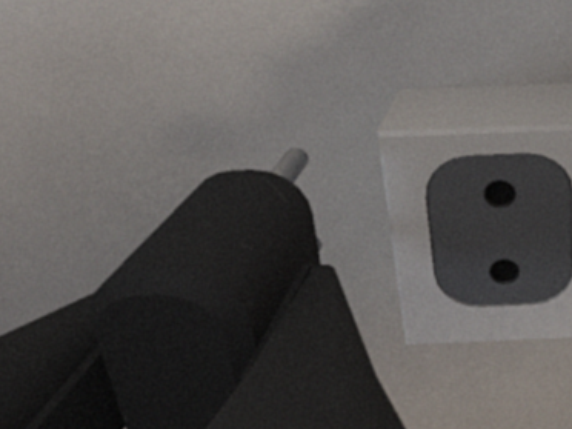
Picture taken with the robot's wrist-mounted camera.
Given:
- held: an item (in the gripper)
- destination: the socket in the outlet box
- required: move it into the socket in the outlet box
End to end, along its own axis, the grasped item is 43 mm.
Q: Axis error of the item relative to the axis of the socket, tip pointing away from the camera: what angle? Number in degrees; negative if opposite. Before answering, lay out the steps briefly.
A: Tip at [304, 200]
30 mm back along its center line: [228, 320]
If it were straight, that would be at [228, 320]
The difference has a component of 0.0 px closer to the camera
At about 5.45 px/mm, that's 0.0 / 5.45 = 0.0 mm
Its back end leans asin(0.0 / 30) = 0° that way
Answer: 0
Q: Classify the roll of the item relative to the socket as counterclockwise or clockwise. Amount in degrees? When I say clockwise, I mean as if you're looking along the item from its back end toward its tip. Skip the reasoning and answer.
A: Clockwise, 1 degree
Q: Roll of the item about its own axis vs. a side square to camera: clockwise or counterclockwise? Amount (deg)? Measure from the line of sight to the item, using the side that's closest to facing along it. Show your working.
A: Across its tip, its midline runs from [293, 201] to [315, 200]
Square to the camera, that would run from [294, 195] to [314, 206]
So it's rolled about 35° counterclockwise
Answer: Counterclockwise, 35 degrees
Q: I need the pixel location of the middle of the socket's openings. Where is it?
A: [502, 234]
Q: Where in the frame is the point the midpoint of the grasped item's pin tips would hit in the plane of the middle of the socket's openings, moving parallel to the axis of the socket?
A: [312, 188]
